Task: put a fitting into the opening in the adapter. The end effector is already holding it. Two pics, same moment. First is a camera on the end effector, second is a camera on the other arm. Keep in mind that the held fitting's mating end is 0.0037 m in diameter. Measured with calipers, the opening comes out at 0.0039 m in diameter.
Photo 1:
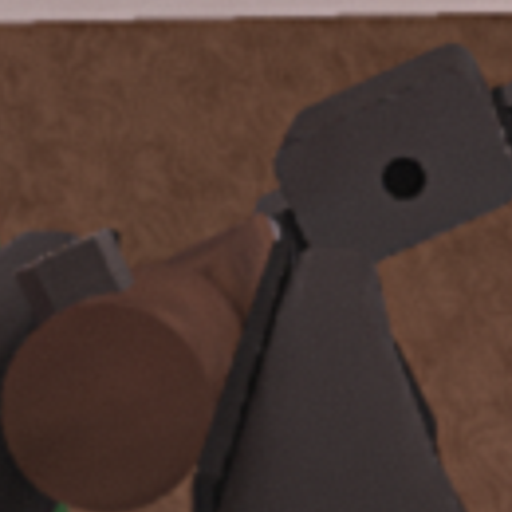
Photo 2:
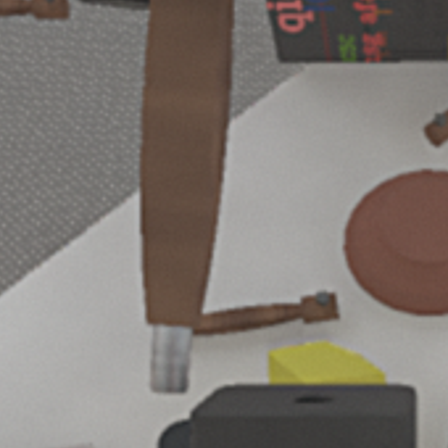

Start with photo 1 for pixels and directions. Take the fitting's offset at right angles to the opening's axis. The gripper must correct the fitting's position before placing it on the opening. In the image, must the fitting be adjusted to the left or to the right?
To the right
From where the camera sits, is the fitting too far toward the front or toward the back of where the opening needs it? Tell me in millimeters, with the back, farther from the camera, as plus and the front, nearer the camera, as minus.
+8.5 mm
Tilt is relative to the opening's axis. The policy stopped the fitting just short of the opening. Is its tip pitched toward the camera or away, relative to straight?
Its tip is pitched away from the camera.
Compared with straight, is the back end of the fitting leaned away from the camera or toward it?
Toward the camera
